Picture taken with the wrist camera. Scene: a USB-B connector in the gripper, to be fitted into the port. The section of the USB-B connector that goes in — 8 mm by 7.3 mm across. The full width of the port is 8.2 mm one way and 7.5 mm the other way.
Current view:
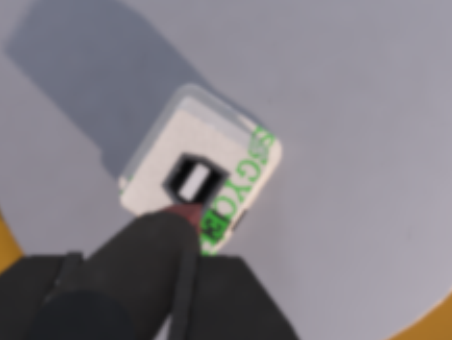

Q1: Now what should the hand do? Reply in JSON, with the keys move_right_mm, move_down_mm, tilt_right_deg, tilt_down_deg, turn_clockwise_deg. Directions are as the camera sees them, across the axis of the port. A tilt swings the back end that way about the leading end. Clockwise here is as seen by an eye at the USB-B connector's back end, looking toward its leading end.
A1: {"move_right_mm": -0.6, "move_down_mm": 0.5, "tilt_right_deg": 2, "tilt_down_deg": 6, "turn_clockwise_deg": 33}

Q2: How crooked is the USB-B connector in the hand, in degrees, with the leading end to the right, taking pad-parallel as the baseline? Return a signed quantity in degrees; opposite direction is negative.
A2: 2

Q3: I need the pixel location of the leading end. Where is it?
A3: (175, 232)

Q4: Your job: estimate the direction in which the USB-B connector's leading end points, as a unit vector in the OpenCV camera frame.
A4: [0.02, 0.10, 0.99]

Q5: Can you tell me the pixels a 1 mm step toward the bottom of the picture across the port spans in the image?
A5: 5.7

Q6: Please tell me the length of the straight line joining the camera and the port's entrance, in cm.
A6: 17.3 cm

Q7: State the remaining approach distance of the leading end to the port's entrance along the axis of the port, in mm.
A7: Unclear when looking along the axis: about 23 to 42 mm. A look from the side would settle it.

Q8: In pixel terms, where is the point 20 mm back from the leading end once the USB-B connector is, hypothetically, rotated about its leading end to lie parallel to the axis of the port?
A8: (156, 279)

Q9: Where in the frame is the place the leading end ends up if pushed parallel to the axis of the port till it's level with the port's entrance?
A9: (197, 180)

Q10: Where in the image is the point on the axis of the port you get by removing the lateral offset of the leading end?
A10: (171, 236)
